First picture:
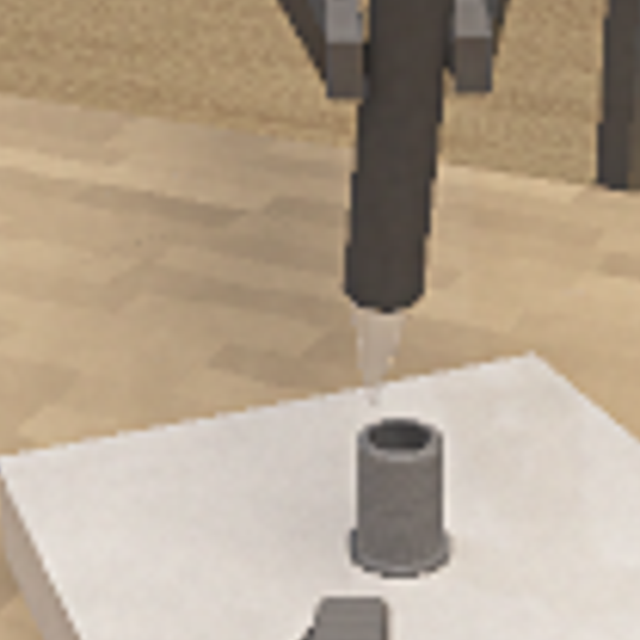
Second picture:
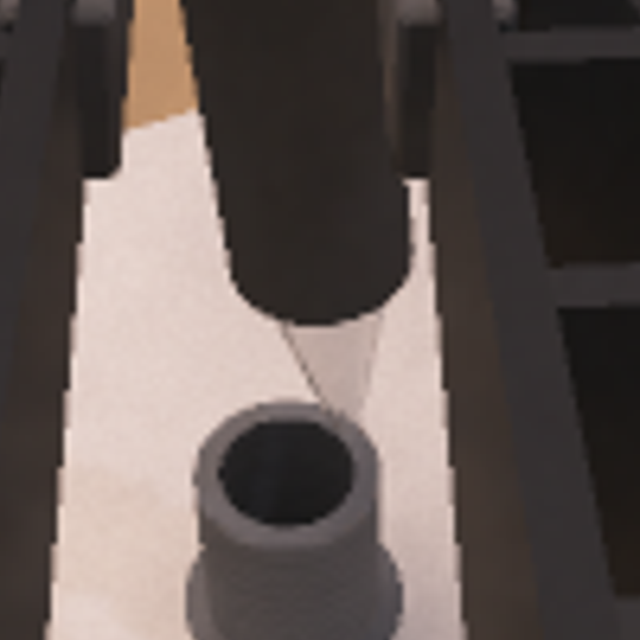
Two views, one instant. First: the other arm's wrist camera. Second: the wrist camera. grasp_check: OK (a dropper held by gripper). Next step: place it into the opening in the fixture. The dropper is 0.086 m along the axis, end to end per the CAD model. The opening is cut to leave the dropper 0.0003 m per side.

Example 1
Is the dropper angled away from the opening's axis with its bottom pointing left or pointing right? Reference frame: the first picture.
left
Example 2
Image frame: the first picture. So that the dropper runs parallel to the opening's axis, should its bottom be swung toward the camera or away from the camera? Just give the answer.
toward
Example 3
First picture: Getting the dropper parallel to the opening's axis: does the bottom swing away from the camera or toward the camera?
toward
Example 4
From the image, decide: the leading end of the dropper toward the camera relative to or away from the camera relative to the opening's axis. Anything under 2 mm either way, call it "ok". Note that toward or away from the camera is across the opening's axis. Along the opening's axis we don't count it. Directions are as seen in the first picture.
ok
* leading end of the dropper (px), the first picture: (372, 402)
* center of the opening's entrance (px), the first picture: (400, 437)
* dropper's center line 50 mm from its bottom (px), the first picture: (397, 142)
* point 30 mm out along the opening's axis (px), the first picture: (401, 285)
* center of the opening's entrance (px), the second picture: (286, 471)
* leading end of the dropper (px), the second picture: (347, 426)
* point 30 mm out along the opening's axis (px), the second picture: (276, 265)
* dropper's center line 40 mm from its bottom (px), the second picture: (298, 97)
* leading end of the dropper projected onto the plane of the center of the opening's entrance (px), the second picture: (347, 470)
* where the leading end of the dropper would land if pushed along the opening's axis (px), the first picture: (372, 437)
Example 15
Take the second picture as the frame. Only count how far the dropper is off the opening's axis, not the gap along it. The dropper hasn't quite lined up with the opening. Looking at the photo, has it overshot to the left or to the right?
It has overshot to the right.
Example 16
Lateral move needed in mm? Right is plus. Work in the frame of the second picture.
-5.1 mm
